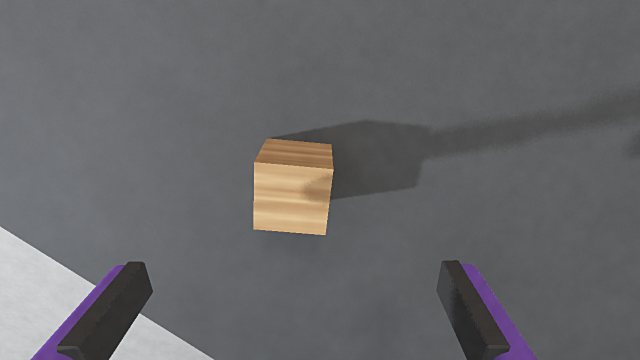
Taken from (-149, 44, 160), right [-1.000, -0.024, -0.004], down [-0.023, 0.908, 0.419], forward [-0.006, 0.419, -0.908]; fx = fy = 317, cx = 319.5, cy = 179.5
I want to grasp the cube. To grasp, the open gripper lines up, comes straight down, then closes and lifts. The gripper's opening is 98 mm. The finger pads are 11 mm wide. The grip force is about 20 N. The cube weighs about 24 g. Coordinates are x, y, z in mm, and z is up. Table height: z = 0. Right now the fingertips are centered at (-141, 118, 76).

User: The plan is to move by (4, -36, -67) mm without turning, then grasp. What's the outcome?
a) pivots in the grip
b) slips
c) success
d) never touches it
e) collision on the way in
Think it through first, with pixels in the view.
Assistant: Open fingertips: (195, 121) and (397, 119)
Their height above the table: 9 mm
Way in: clear.
Between the pads: nothing. They close 6 mm to the side of it.
Answer: d
